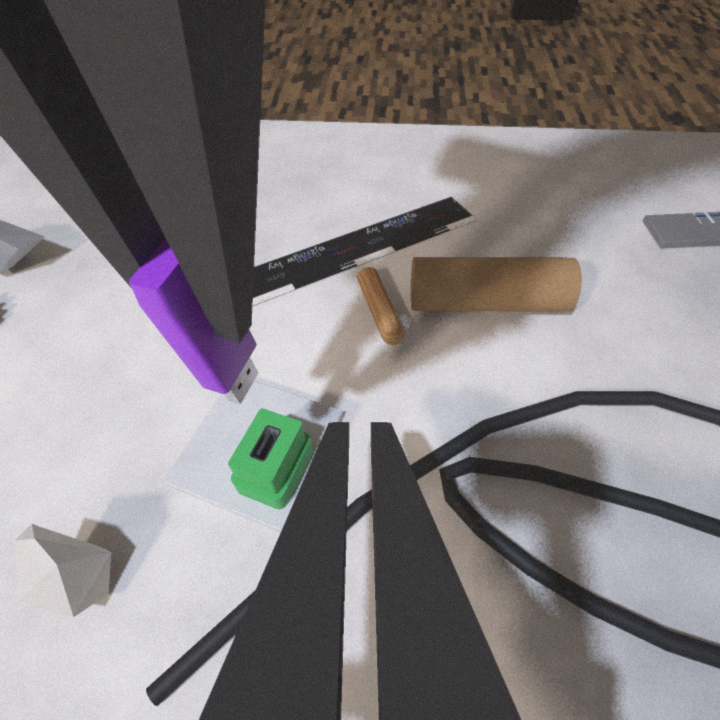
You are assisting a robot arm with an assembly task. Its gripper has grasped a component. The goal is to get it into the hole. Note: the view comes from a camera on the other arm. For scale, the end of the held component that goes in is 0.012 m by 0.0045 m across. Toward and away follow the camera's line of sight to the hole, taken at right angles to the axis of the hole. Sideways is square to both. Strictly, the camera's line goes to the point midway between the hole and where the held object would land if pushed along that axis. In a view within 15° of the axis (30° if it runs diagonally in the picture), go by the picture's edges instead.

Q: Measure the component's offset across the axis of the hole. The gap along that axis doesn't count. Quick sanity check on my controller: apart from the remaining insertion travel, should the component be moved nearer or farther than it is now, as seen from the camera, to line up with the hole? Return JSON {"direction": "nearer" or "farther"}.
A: {"direction": "nearer"}

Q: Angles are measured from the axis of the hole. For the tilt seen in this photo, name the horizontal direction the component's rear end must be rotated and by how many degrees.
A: Right, 6.4°

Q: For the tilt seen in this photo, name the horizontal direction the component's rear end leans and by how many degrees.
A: Left, 6.4°

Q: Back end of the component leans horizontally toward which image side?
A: Left
